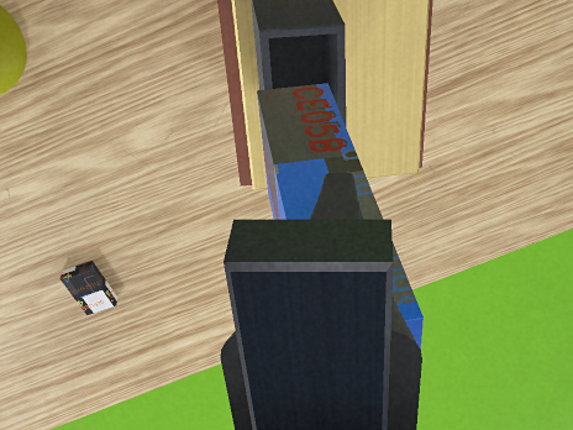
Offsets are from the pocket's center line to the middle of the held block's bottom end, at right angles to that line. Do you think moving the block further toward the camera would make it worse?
No
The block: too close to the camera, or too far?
Too far
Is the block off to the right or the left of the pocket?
It's off to the left.
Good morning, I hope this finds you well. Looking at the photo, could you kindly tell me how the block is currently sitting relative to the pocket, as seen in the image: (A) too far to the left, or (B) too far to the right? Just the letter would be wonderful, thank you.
A
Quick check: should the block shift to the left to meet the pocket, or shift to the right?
It should shift to the right.
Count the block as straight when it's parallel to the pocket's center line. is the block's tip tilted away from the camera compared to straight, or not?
no
